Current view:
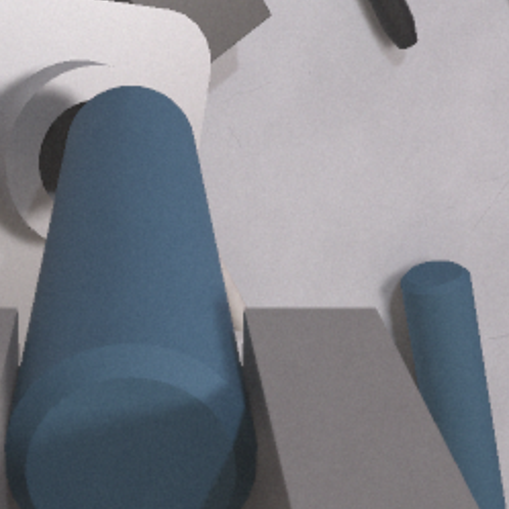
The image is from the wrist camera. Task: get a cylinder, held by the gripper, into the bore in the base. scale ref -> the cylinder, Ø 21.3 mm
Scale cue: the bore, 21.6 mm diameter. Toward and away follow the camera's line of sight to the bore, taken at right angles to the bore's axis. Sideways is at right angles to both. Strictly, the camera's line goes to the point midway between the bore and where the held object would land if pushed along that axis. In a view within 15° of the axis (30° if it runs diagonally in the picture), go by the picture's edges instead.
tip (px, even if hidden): [130, 144]
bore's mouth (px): [94, 158]
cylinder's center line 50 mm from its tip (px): [130, 257]
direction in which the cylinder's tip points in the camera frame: [0.00, -0.29, 0.96]
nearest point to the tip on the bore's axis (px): [130, 174]
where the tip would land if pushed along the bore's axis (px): [94, 130]
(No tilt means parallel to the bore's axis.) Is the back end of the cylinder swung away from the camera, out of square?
No
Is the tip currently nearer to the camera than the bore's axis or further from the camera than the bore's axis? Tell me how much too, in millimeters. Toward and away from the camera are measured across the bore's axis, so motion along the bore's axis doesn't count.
nearer, 2 mm
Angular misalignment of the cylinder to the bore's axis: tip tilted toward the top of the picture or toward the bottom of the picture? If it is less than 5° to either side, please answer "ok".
up
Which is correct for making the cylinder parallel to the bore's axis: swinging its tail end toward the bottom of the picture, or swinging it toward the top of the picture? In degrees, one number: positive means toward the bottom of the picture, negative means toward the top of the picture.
-15
